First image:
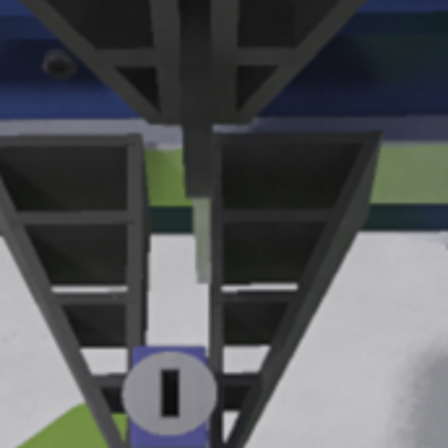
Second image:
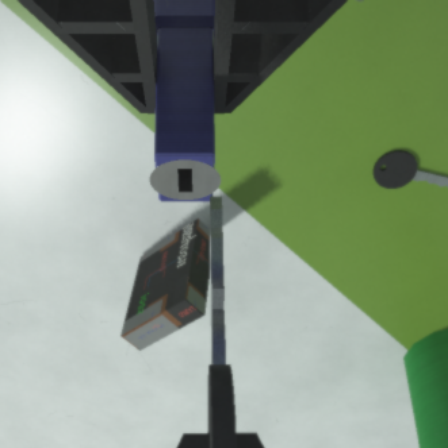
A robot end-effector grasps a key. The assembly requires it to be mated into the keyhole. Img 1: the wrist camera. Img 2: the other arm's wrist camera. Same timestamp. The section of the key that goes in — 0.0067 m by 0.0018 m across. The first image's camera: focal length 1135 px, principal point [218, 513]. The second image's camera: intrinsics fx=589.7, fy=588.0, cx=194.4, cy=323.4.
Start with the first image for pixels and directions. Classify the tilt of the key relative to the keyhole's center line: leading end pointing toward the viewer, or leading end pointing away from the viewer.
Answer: away
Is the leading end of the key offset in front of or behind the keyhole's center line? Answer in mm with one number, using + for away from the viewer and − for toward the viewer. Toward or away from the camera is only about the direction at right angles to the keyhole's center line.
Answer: 11
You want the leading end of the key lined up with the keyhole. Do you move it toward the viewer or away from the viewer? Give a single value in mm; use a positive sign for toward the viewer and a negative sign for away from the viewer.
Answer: 11
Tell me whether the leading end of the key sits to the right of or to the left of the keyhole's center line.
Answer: right
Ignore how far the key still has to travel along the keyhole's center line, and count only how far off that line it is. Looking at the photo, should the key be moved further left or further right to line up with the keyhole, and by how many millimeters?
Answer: Further left, 6 mm
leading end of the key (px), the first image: [203, 273]
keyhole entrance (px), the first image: [169, 393]
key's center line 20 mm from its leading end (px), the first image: [201, 180]
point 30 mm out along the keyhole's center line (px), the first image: [156, 268]
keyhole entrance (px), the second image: [185, 180]
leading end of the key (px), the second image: [215, 199]
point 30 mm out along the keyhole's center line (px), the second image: [184, 340]
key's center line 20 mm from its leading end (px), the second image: [217, 323]
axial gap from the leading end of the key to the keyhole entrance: 11 mm
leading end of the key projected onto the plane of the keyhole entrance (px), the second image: [214, 139]
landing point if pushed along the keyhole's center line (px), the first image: [205, 317]
